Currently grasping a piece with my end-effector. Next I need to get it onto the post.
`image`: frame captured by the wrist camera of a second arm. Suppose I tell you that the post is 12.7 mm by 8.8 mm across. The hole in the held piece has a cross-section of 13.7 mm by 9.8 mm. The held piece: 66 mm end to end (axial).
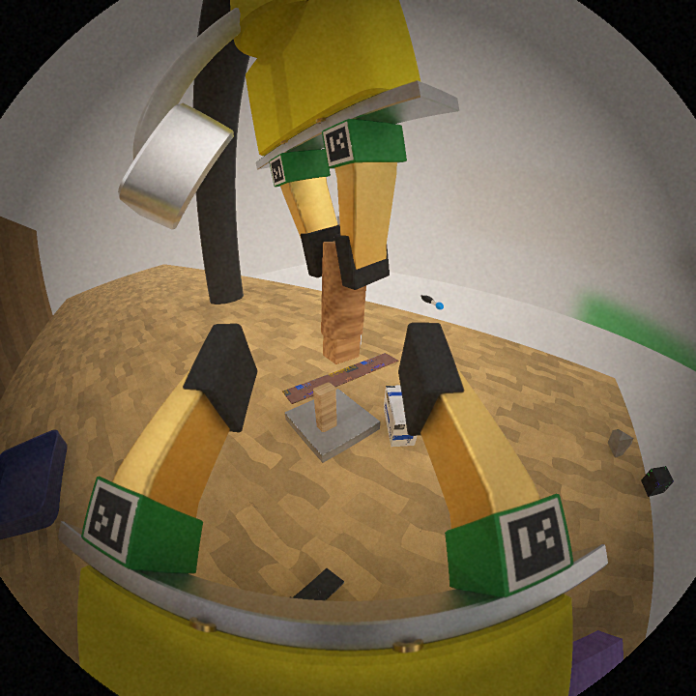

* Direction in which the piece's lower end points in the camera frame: [-0.05, 0.90, 0.44]
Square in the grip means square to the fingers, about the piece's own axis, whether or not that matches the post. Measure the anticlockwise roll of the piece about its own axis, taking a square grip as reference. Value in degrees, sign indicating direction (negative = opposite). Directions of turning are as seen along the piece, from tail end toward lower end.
0.0
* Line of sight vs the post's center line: 53.1°
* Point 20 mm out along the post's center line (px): (322, 360)
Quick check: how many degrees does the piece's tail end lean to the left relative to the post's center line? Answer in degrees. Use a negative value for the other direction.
-3.0
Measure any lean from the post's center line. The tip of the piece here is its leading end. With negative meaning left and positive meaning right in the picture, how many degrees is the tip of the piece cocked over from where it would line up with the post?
-3.0°
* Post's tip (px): (324, 388)
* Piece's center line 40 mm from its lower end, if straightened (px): (340, 291)
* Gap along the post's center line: 18.4 mm
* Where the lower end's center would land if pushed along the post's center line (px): (341, 381)
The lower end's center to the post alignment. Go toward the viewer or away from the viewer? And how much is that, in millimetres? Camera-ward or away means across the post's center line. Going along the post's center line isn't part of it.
Toward, 7.5 mm
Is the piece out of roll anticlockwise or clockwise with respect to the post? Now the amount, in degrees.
Clockwise, 0.5°
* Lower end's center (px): (341, 356)
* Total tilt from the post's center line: 3.4°
